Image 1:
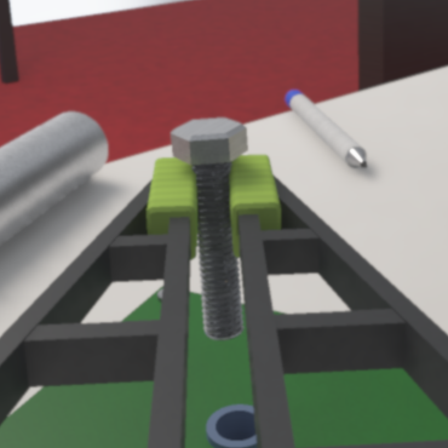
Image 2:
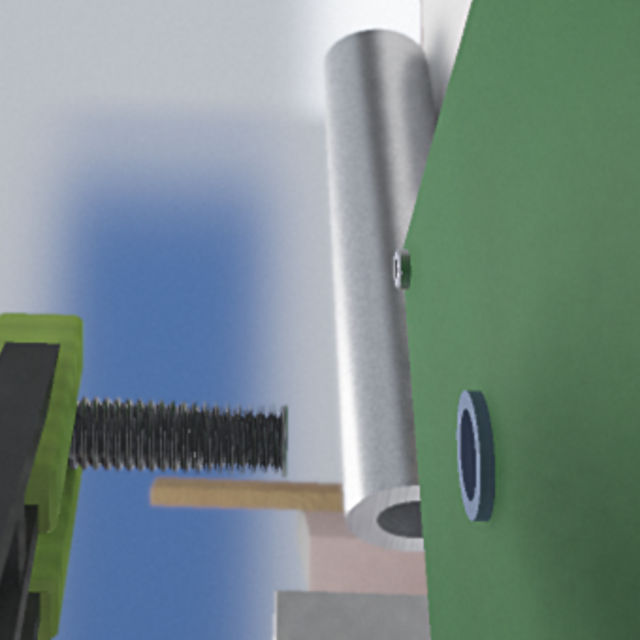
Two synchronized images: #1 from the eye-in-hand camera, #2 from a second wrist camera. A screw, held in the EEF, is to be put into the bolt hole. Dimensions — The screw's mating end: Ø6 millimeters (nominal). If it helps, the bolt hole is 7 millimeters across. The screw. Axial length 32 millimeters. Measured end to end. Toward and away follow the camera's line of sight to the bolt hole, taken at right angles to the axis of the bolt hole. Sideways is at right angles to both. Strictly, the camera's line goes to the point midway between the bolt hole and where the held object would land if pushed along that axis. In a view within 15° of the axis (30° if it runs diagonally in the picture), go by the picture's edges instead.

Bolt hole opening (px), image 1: (238, 425)
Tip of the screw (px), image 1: (224, 331)
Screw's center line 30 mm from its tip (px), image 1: (209, 139)
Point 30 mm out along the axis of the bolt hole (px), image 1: (229, 244)
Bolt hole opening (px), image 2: (467, 454)
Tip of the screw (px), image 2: (287, 441)
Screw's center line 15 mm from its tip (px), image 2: (113, 433)
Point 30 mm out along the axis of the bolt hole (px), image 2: (106, 442)
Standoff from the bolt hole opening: 14.8 mm
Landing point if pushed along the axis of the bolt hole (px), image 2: (461, 446)
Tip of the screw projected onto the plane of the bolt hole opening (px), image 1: (228, 416)
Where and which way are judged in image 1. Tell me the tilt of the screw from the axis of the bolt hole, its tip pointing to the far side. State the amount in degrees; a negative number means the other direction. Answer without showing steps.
-2.1
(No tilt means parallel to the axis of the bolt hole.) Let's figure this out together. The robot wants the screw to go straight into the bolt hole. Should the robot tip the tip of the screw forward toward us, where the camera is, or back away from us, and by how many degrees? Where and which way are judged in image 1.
Back away from us, 2.1 degrees.
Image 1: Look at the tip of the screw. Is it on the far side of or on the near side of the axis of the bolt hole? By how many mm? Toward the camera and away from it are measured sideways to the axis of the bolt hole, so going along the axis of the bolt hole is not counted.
Far side, 2.2 mm
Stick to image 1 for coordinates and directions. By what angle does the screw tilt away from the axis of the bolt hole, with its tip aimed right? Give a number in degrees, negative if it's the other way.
1.4
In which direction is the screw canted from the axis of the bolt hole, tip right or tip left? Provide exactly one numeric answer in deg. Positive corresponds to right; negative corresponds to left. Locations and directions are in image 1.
1.4
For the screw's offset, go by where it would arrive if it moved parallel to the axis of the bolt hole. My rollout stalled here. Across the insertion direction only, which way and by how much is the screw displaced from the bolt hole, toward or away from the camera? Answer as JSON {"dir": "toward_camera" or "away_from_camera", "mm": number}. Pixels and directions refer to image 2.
{"dir": "away_from_camera", "mm": 2.6}
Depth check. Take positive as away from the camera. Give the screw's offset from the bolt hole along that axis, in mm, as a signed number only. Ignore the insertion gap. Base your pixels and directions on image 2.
+2.6
